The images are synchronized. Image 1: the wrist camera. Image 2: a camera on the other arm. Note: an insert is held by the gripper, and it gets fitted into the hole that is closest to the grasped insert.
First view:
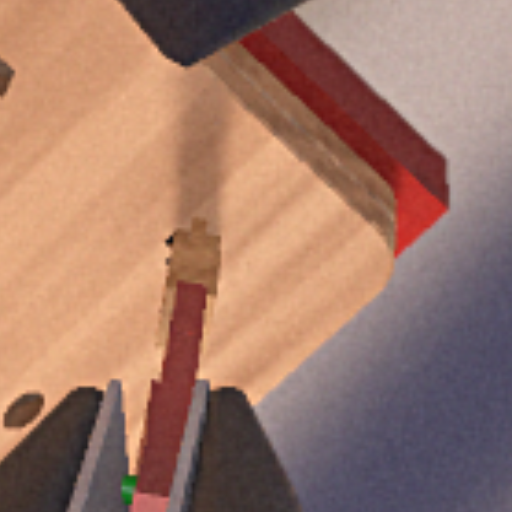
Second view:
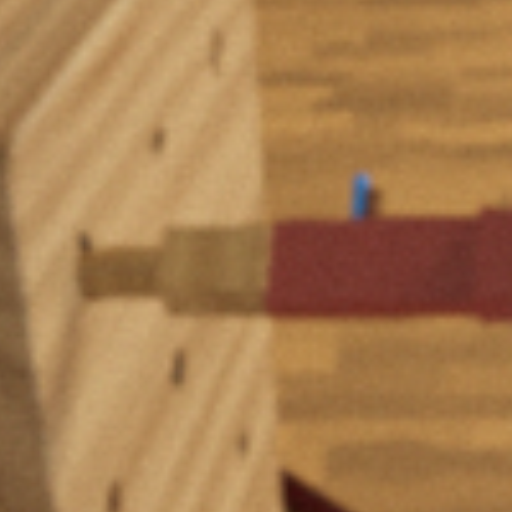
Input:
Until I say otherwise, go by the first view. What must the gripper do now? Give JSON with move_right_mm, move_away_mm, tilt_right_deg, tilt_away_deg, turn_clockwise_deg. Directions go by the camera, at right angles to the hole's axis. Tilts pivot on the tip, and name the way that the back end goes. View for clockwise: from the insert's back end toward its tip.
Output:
{"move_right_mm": -0.3, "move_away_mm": 2.0, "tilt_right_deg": -3, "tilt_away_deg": -3, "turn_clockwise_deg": 32}
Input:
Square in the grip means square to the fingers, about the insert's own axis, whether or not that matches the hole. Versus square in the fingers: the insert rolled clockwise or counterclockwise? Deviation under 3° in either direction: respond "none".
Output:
Clockwise
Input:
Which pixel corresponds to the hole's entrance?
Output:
[190, 252]
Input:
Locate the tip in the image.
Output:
[196, 238]
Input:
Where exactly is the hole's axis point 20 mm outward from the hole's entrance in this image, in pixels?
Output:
[168, 331]
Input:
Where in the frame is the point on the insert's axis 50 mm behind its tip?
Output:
[161, 496]
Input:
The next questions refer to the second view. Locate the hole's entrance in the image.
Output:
[85, 259]
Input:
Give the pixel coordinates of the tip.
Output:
[83, 274]
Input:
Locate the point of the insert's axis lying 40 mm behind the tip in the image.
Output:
[491, 265]
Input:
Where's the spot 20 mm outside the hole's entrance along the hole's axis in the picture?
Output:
[284, 270]
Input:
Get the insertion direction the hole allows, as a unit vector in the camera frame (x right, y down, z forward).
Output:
[-0.99, -0.08, 0.14]
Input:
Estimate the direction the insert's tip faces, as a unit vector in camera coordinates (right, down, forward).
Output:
[-0.99, -0.01, 0.17]
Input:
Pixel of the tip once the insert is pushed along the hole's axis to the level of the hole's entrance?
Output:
[80, 274]
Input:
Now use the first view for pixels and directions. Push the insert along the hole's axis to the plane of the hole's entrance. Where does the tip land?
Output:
[197, 237]
